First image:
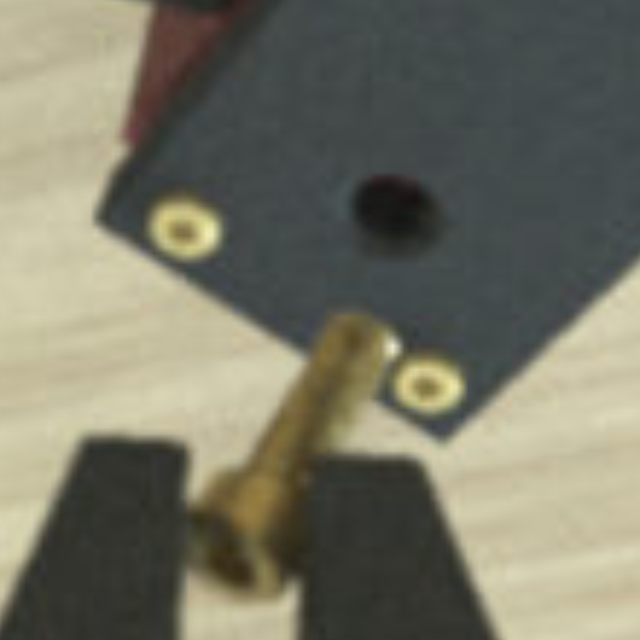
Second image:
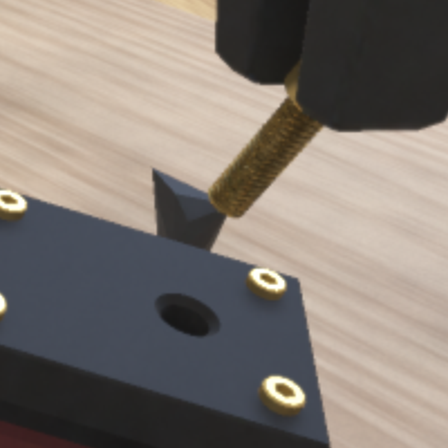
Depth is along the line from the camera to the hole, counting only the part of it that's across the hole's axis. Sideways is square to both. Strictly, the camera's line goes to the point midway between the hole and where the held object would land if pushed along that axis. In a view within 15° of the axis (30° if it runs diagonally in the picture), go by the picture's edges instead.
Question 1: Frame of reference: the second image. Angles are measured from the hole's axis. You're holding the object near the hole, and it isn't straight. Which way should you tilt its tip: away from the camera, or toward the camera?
toward

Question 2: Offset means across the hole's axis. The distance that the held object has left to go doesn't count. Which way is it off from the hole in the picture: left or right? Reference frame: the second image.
Left

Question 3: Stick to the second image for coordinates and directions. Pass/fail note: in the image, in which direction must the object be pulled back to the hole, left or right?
Right

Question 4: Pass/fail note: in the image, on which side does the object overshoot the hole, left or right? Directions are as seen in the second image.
Left

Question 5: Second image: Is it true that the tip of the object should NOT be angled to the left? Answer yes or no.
yes

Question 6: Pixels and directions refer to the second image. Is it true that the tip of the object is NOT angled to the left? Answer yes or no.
no

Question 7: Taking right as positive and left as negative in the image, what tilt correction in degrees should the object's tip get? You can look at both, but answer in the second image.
14.7°

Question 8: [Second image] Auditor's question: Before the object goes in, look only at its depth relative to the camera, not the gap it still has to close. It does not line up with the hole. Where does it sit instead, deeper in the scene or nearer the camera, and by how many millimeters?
Nearer the camera, 1.2 mm

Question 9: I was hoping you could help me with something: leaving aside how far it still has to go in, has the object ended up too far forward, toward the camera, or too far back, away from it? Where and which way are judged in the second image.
forward

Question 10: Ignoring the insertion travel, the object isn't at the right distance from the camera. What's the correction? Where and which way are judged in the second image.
Move it farther from the camera.
